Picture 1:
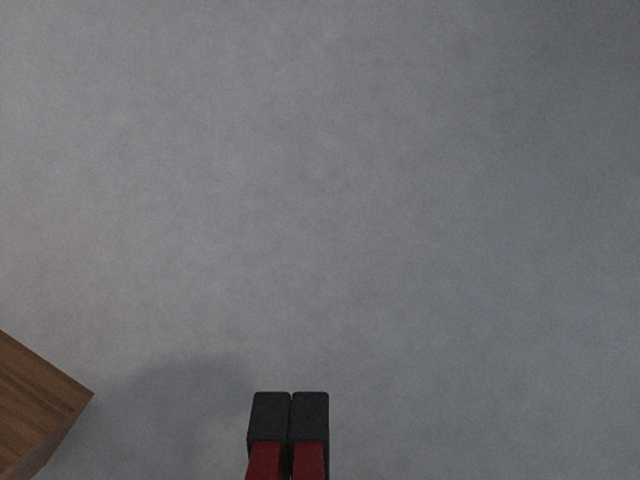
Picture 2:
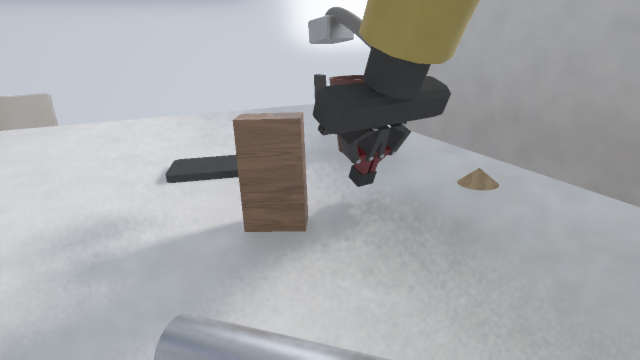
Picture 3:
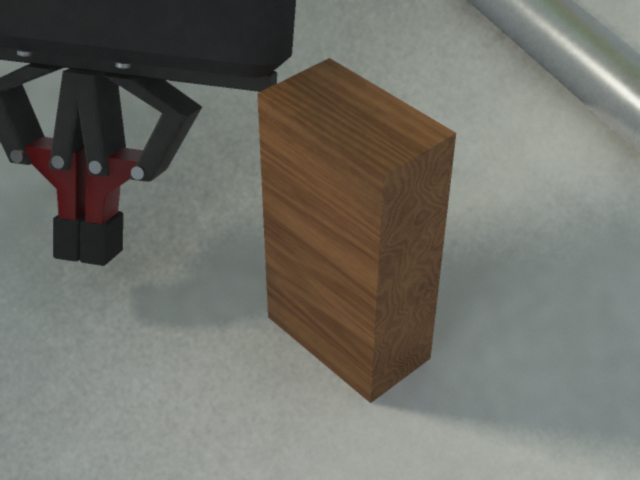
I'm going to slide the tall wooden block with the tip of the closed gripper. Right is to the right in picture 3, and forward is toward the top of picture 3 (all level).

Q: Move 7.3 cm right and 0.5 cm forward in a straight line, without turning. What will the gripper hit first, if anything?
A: The tall wooden block
